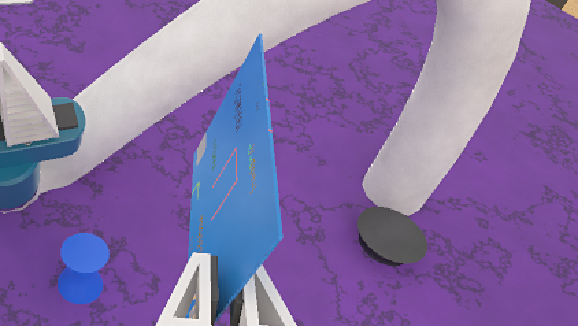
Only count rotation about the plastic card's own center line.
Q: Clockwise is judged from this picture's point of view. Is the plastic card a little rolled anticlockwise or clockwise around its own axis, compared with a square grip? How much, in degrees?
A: 18° clockwise
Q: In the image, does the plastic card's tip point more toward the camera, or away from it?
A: Away
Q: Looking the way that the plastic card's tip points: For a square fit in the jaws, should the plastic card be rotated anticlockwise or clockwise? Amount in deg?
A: 18° anticlockwise
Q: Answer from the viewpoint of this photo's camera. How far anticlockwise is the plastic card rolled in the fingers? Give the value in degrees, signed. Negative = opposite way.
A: -18
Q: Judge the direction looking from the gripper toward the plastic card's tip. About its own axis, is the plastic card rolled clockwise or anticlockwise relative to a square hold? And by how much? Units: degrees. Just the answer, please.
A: 18° clockwise
